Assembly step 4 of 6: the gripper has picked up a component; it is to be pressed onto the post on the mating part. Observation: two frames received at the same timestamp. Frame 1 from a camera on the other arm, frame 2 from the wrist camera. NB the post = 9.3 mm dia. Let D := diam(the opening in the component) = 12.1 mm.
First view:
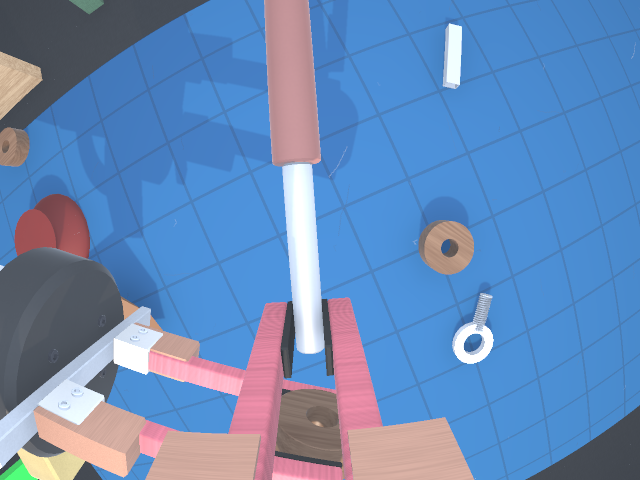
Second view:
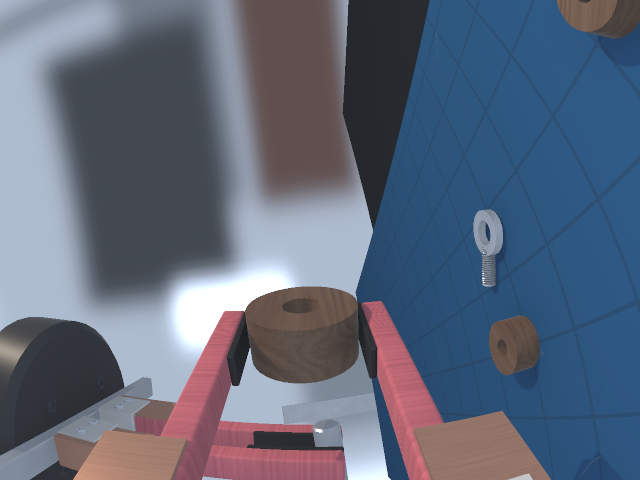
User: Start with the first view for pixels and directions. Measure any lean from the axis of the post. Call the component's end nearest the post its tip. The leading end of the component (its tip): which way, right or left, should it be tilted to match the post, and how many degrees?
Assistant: Left, 17°
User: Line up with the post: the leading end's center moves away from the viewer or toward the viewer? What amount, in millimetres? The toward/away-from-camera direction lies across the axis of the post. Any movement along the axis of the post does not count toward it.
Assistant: 3 mm away
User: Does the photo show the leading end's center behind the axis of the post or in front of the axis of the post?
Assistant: in front
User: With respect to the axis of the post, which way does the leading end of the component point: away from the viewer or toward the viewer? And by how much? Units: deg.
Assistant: 6° toward
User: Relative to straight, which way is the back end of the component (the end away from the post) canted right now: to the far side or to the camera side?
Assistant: Far side
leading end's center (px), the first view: (322, 416)
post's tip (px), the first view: (310, 349)
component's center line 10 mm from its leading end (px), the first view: (316, 436)
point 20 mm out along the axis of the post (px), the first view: (315, 400)
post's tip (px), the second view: (325, 424)
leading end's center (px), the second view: (305, 353)
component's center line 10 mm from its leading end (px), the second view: (303, 326)
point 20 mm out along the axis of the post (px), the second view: (317, 369)
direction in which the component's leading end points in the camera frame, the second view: [0.06, 0.97, 0.21]
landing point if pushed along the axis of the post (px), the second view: (316, 422)
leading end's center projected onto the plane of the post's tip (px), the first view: (318, 352)
